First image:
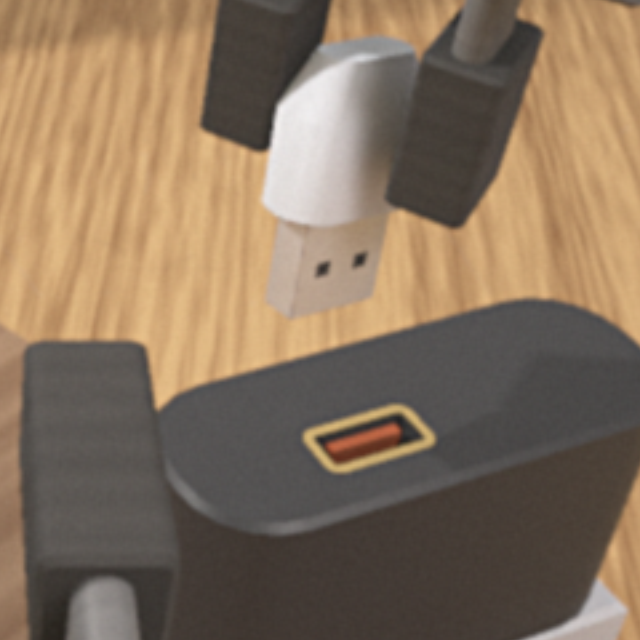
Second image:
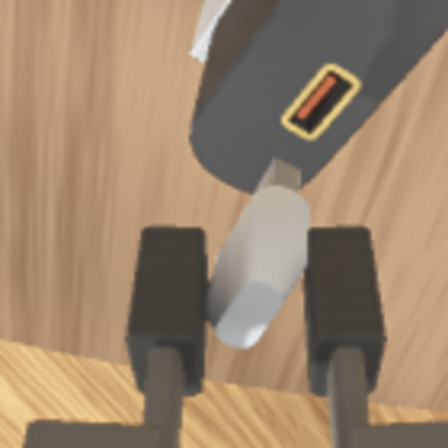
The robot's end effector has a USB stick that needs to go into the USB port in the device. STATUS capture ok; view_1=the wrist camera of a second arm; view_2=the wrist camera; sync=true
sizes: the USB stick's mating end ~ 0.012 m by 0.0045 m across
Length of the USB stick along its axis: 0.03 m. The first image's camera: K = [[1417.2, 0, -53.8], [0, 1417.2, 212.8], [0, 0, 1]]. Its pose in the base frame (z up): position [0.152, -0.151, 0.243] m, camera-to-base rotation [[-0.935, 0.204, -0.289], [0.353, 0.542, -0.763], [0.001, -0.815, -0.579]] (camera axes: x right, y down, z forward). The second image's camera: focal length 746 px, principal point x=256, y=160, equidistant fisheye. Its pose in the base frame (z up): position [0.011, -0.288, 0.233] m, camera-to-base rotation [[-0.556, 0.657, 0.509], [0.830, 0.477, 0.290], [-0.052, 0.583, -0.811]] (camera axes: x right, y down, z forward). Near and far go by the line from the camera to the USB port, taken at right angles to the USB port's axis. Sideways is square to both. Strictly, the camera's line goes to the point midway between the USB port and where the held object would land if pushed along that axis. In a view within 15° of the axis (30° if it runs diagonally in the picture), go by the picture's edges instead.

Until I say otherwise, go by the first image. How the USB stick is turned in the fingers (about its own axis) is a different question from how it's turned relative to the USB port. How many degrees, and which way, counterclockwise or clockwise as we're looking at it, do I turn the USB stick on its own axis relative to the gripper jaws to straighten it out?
27 degrees counterclockwise
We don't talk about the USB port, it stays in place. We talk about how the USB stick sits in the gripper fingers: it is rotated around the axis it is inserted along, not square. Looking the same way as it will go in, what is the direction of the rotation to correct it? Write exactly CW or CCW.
CCW
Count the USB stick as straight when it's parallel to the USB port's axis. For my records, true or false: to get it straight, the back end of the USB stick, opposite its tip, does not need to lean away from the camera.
True
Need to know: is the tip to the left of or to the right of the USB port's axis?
left
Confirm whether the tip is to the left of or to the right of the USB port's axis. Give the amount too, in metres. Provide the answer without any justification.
left, 0.009 m
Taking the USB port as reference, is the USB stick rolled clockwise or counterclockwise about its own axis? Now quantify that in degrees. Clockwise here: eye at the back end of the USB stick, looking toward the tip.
counterclockwise, 7 degrees
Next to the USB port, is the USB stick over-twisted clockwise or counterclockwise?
counterclockwise
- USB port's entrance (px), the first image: x=369, y=438
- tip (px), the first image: x=318, y=300
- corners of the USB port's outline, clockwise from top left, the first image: x=310, y=437, x=401, y=410, x=427, y=439, x=335, y=467
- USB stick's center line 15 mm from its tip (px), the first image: x=341, y=178
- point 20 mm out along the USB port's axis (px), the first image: x=400, y=306
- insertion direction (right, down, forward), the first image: [0.00, 0.82, 0.58]
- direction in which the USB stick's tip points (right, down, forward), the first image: [-0.05, 0.89, 0.45]
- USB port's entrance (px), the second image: x=320, y=102
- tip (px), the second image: x=270, y=193
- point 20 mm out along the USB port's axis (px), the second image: x=322, y=172
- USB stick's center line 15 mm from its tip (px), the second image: x=260, y=248
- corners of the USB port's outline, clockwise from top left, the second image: x=330, y=68, x=355, y=84, x=311, y=135, x=286, y=120
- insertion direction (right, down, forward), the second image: [0.05, -0.58, 0.81]
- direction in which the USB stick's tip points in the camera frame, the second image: [0.10, -0.45, 0.89]
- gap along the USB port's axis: 0.020 m
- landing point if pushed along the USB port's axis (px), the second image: x=274, y=122
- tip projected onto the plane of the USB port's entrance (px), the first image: x=292, y=431
